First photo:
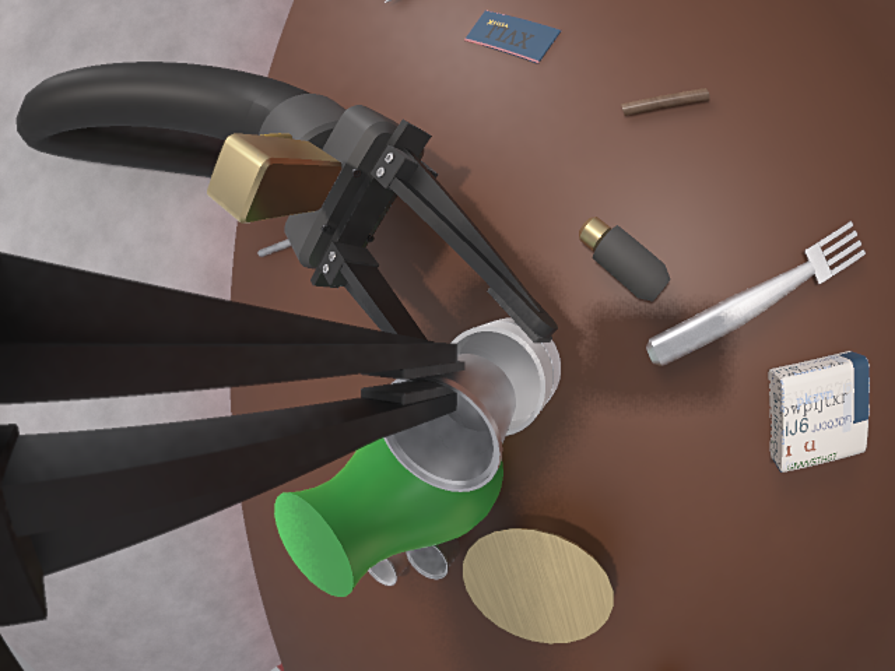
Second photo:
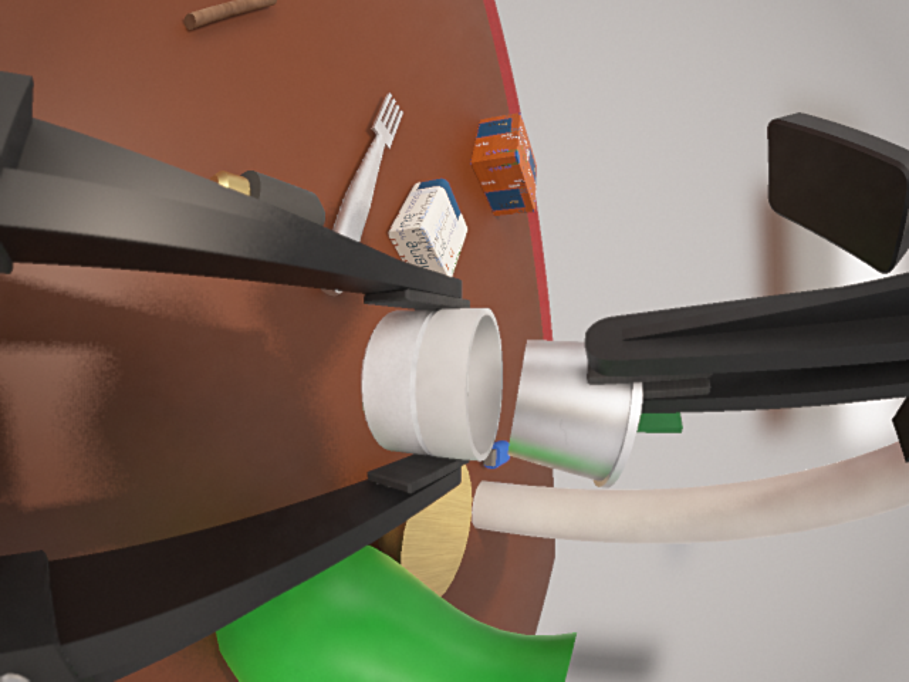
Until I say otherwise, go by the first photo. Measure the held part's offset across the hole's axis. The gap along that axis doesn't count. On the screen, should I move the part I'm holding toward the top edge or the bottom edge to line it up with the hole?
top
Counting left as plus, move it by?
-2.3 mm
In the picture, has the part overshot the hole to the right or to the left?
It has overshot to the left.
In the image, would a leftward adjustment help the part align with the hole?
No
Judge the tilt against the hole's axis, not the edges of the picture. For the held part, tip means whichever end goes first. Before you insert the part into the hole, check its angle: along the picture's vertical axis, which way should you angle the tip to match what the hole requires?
Down
